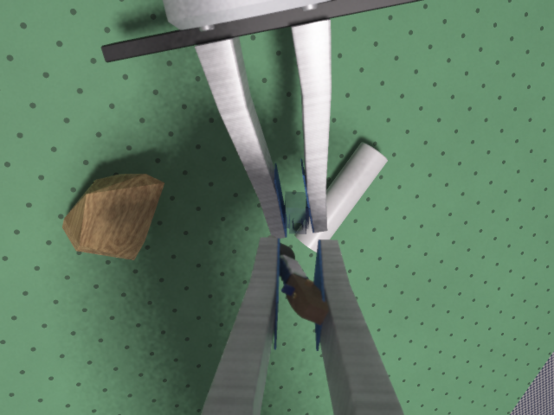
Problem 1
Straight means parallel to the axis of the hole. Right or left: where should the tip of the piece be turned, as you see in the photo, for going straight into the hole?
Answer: right
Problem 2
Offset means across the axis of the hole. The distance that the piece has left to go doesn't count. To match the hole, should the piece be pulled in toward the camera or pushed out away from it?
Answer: Pulled in
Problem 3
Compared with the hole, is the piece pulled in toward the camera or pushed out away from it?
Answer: Pushed out
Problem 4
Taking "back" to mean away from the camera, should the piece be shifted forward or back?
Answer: forward
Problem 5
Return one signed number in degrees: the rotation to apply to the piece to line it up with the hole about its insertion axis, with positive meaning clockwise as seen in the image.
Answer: -26
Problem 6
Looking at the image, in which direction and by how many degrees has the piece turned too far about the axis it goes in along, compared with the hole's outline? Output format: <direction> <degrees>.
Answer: clockwise 26
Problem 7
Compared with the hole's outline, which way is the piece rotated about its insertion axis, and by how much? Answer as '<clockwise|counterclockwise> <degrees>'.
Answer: clockwise 26
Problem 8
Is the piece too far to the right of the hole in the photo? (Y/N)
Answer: N
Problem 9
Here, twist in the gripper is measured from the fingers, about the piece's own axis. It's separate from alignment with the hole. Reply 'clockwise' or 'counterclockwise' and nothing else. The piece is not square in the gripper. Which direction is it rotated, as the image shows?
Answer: clockwise
